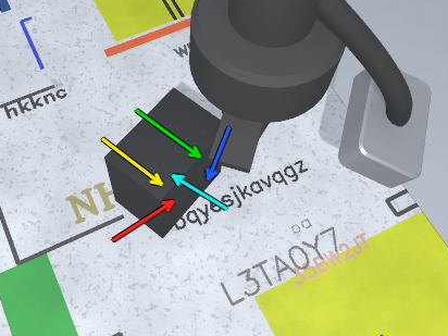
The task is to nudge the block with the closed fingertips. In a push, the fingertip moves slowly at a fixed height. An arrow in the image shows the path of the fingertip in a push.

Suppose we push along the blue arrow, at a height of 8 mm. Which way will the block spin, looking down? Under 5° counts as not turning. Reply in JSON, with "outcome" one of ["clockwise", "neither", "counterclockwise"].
{"outcome": "clockwise"}
